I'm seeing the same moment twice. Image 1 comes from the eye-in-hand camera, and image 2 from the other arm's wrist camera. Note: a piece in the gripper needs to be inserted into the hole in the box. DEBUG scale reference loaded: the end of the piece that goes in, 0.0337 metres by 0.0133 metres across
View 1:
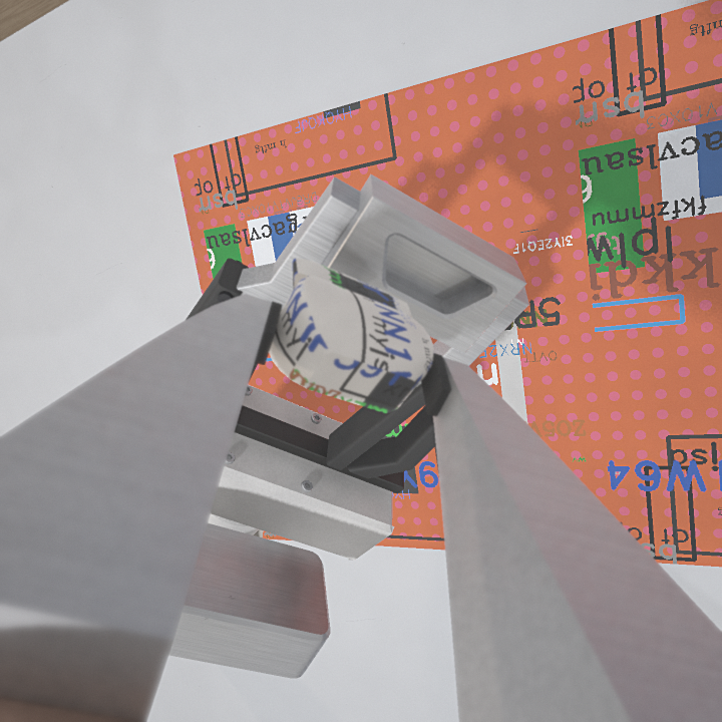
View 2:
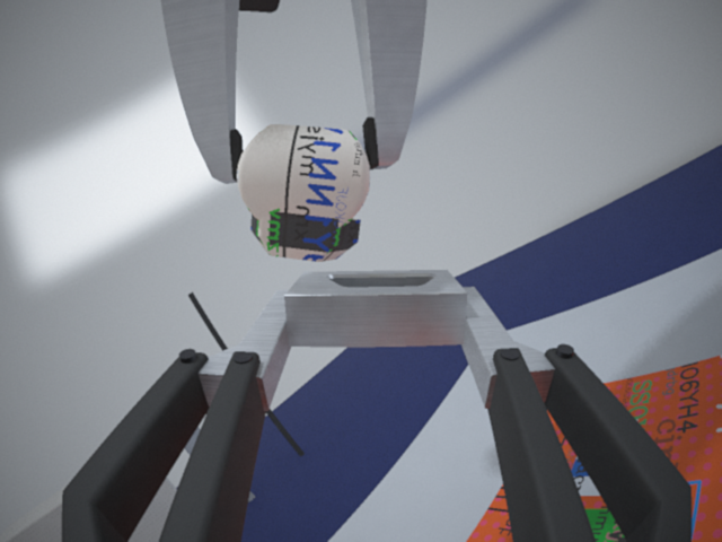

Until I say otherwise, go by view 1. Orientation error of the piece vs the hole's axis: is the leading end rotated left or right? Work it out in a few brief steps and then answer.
Leading end at [339, 288]
30 mm back along its center line: [356, 363]
If it were straight, that would be at [338, 358]
The difference has a component of 17.1 px right
At about 4.45 px/mm, that's 17.1 / 4.45 = 3.8 mm
Its rear end leans asin(3.8 / 30) = 7° that way, so its leading end points left
=> left

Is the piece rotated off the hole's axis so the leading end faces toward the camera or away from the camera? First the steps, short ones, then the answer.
If it were straight, the piece would be seen about 31° from end-on
It's seen about 35° from end-on
Its rear end leans 35 - 31 = 4° away from the camera, so its leading end points toward the camera
=> toward

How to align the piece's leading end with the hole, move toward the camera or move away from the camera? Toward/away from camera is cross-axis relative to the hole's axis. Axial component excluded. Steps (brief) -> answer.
View 1: leading end at [339, 288], hole at [431, 283]
View 2: leading end at [297, 256], hole at [382, 279]
Let g be the gap along the axis, d the offset away from view 1's camera, and s the offset to the right in view 1
s ≈ -25.2 mm
In view 1 it looks -4.5 mm out along the axis: 0.52 g + 0.84 d + 0.13 s = -4.5
In view 2 it looks 7.0 mm out along the axis: 0.97 g - 0.19 d + 0.16 s = 7.0
Solving: g = 9.9 mm, d = -7.6 mm
=> away

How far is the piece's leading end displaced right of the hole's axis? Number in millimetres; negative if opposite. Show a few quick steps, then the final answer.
Leading end at [339, 288], hole at [431, 283]
Gap along the axis ≈ 9.8 mm
Pushed straight in, it lands at [339, 270]
Its miss has a component of 89.8 px left
Scale that way ≈ 3.56 px/mm
Offset = 89.8 / 3.56 = 25.2 mm
=> -25.2
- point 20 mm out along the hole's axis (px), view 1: [441, 323]
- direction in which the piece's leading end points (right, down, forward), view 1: [-0.15, -0.65, 0.75]
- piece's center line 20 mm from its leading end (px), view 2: [304, 187]
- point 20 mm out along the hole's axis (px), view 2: [381, 216]
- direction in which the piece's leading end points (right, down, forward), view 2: [-0.12, 0.97, 0.21]
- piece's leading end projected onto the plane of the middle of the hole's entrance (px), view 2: [299, 288]

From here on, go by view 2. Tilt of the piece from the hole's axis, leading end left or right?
left

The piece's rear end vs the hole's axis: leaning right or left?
right
